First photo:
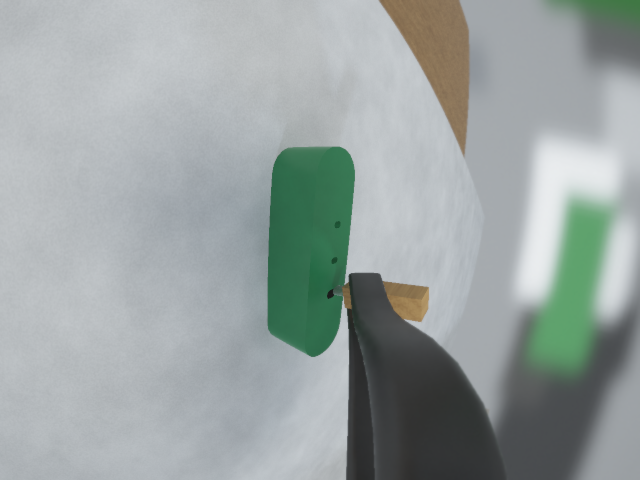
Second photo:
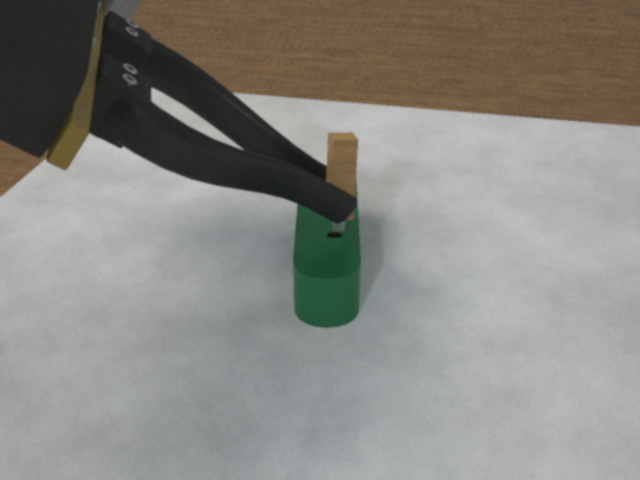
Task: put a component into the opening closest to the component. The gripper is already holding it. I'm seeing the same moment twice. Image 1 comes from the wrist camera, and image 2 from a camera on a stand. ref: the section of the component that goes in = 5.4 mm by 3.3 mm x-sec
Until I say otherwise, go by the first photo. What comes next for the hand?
Tilt the component's back end 7.7° toward the bottom of the picture, pivoting on its leading end. Twist it 11.3° clockwise, as seen from its back end. Shift the component 2 mm toward the bottom of the picture and 1 mm nearer to the camera. Then slide it straight in.
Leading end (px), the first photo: (336, 289)
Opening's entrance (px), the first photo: (331, 293)
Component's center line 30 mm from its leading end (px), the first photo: (401, 300)
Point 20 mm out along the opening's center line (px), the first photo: (371, 308)
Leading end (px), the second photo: (338, 230)
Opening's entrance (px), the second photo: (334, 235)
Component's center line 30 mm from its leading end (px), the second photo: (341, 159)
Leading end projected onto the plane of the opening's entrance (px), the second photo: (338, 232)
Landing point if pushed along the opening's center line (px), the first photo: (333, 289)
